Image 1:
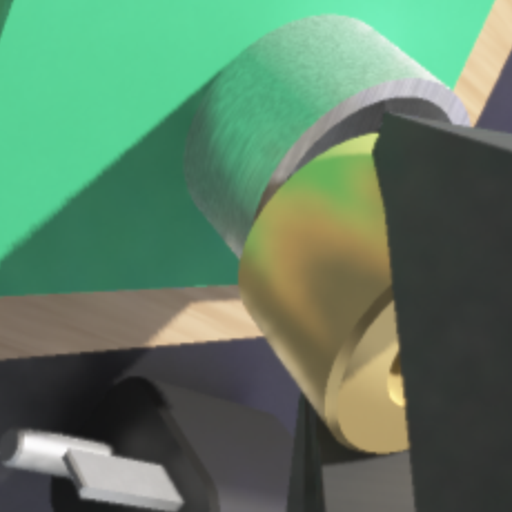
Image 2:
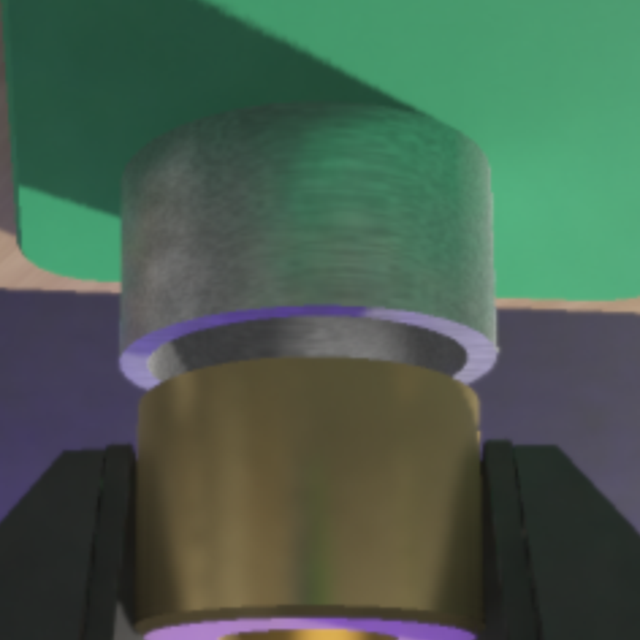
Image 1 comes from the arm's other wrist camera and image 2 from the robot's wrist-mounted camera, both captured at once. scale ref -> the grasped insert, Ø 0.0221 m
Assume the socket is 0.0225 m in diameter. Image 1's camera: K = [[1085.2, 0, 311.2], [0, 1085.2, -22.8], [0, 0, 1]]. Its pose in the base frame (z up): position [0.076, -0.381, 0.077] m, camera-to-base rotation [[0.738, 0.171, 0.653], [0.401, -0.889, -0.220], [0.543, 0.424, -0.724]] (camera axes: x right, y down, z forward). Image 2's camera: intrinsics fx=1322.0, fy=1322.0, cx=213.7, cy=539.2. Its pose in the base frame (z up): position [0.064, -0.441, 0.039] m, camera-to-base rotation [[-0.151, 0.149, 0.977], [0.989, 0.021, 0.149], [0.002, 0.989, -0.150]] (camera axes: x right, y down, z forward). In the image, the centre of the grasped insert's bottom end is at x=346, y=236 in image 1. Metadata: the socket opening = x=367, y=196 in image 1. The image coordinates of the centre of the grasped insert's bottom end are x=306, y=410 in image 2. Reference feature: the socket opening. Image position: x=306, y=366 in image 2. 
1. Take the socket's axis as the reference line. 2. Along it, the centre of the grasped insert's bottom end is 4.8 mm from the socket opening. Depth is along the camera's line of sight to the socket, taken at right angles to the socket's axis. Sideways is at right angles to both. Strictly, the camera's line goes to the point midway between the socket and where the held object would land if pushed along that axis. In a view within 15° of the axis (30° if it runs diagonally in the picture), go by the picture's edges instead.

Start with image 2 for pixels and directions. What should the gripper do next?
Swing the grasped insert's tail end 2° away from the viewer, pivoting on its leading end. Shift the grasped insert 6.0 mm away from the viewer. Then slide it straight in.
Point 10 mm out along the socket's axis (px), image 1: x=431, y=259
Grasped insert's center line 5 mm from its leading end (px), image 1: x=377, y=271
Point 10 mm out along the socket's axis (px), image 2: x=308, y=505
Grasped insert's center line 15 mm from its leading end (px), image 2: x=308, y=638
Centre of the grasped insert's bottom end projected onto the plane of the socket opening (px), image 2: x=305, y=340
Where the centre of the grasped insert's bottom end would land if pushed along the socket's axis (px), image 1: x=318, y=206
